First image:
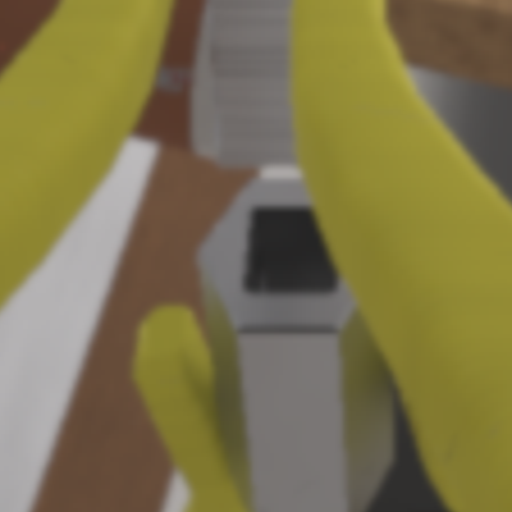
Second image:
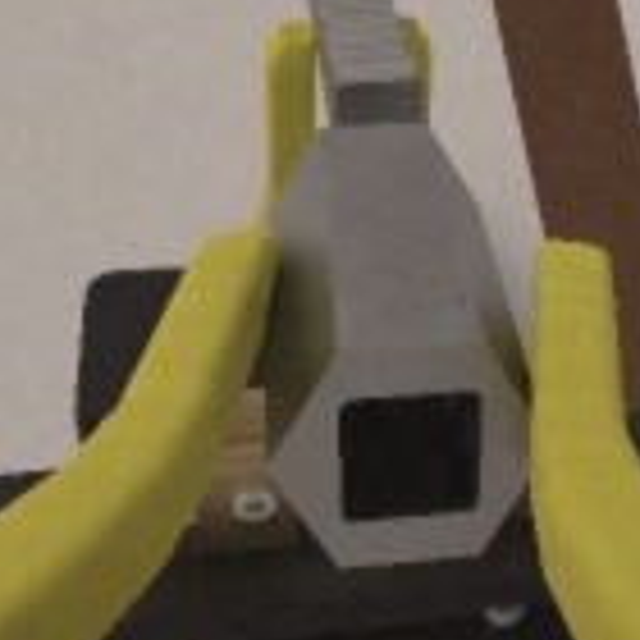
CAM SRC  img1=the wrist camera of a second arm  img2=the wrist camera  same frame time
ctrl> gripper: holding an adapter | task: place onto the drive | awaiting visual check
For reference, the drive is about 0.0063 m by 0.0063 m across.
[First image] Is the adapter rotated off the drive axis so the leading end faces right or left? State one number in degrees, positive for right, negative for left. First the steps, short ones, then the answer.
Leading end at (293, 248)
20 mm back along its center line: (304, 415)
If it were straight, that would be at (296, 415)
The difference has a component of 8.1 px right
At about 12.9 px/mm, that's 8.1 / 12.9 = 0.6 mm
Its rear end leans asin(0.6 / 20) = 2° that way, so its leading end points left
Answer: -2
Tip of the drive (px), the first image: (267, 125)
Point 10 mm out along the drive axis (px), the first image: (270, 222)
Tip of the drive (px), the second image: (379, 122)
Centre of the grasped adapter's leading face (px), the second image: (373, 206)
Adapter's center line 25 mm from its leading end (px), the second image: (409, 448)
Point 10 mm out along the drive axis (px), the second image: (395, 183)
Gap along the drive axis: 11.8 mm
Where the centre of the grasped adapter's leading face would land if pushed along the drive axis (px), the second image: (356, 132)
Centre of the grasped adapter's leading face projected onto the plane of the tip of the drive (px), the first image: (291, 135)
